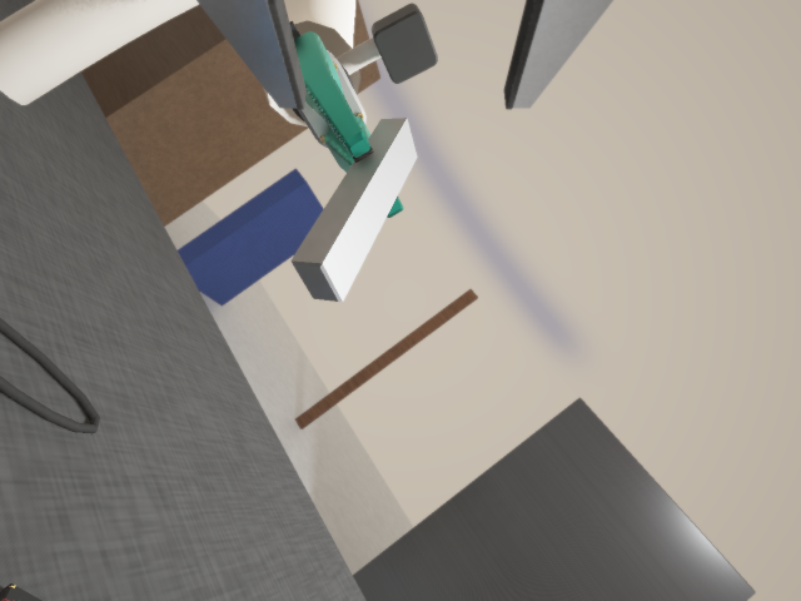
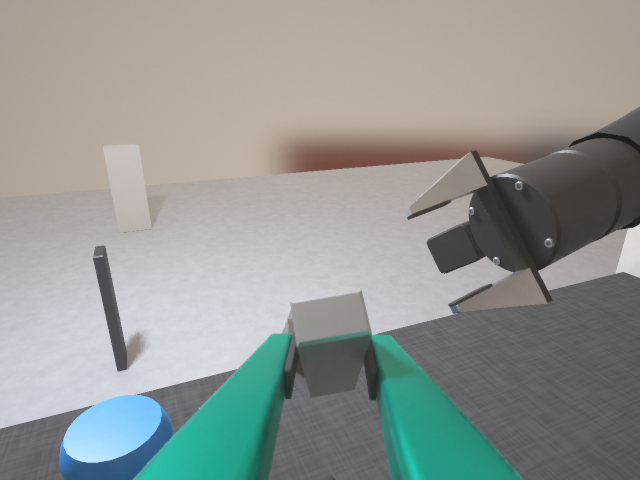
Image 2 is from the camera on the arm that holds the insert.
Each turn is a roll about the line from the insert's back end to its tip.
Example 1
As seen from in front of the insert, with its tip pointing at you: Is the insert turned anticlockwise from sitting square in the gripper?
No
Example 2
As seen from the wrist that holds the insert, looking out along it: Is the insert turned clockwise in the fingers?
No
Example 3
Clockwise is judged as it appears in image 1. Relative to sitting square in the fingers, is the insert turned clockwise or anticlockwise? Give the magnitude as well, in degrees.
Clockwise, 11°
